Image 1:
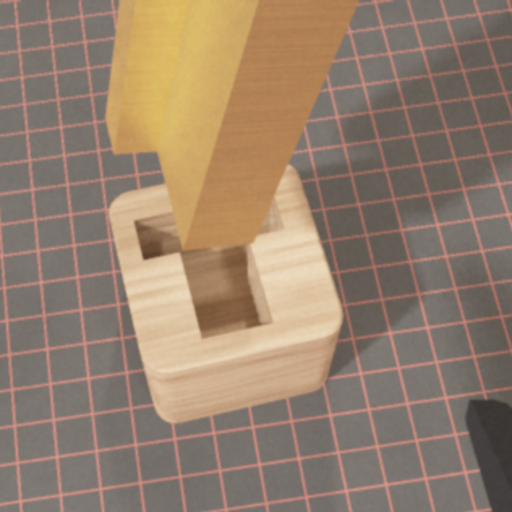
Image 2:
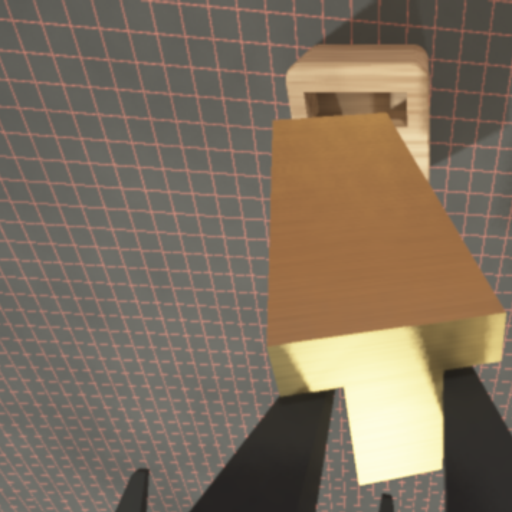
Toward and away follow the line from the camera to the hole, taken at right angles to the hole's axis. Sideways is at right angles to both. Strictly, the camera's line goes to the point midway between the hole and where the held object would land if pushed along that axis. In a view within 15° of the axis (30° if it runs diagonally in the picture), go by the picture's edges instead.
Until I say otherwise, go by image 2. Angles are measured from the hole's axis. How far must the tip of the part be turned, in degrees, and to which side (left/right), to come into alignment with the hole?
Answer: 11.9 degrees, right
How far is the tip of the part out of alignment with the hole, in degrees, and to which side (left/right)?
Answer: 11.9 degrees, left
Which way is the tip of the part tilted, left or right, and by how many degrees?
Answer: Left, 11.9 degrees
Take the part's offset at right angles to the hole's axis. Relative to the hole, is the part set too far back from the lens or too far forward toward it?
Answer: Too far forward toward the lens, 1 mm.
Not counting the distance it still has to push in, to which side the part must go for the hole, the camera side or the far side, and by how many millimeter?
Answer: To the far side, 1 mm.
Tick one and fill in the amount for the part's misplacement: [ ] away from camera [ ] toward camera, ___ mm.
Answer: Toward camera, 1 mm
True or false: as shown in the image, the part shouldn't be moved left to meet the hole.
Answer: True
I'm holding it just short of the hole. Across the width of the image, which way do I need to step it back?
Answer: To the right.
